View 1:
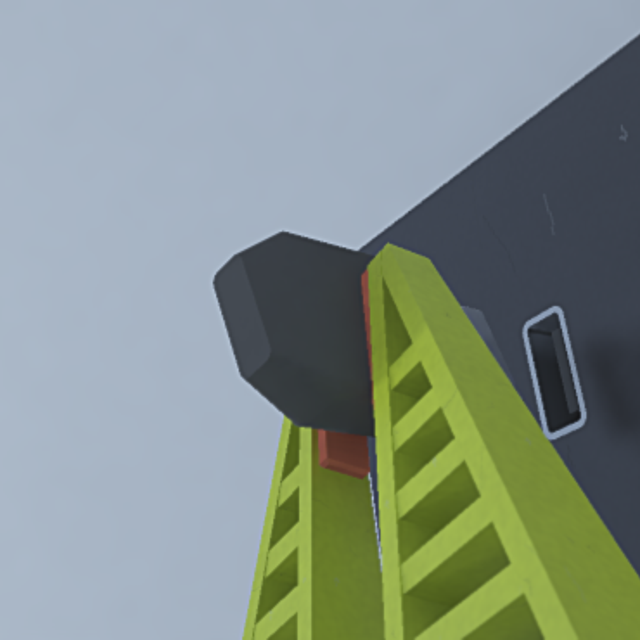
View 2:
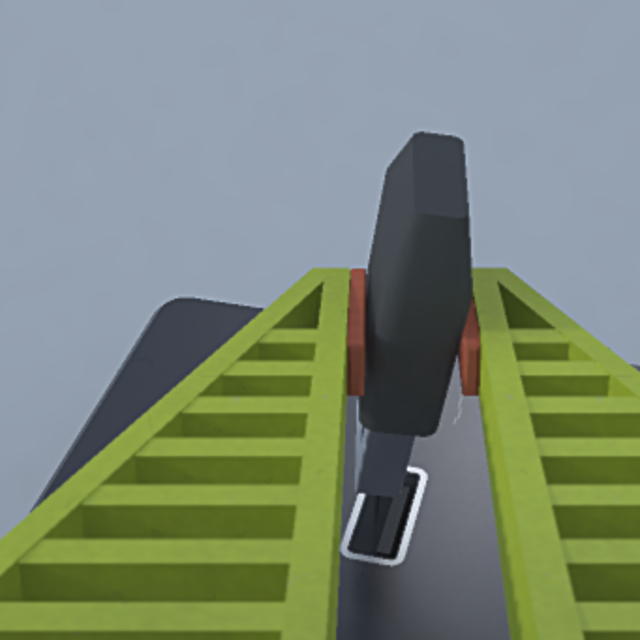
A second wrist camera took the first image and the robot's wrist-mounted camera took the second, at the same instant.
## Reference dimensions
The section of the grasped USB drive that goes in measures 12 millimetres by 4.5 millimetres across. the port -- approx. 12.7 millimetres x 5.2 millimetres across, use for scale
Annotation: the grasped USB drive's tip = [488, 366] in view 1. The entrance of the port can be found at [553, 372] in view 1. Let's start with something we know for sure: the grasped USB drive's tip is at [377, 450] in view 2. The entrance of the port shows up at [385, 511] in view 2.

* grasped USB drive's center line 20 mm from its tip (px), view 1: [354, 338]
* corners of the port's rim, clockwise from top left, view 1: [526, 328], [557, 310], [582, 419], [549, 435]
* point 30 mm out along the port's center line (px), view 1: [326, 336]
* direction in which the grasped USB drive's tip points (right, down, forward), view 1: [0.77, 0.21, 0.60]
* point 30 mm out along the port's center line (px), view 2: [389, 277]
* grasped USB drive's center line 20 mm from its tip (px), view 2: [411, 301]
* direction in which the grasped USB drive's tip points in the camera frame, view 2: [-0.15, 0.75, 0.65]
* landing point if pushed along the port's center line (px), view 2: [377, 511]
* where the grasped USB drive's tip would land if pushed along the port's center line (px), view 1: [548, 376]

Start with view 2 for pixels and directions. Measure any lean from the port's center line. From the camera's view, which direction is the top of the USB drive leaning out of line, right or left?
Right

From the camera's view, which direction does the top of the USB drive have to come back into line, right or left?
Left

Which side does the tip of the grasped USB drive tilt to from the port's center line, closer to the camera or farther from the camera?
farther

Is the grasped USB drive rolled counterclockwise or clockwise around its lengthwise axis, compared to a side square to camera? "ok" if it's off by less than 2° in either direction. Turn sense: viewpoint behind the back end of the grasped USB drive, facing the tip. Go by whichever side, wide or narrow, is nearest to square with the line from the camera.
counterclockwise

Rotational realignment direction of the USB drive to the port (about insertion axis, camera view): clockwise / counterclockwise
clockwise

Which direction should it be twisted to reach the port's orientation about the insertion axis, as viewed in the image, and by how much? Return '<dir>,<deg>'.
clockwise,13

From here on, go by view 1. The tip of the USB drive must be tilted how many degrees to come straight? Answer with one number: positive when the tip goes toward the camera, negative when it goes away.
+9°

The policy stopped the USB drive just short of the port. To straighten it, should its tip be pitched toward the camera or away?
Its tip should be pitched toward the camera.

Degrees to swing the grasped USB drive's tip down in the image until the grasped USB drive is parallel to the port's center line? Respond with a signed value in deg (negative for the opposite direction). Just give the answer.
-2
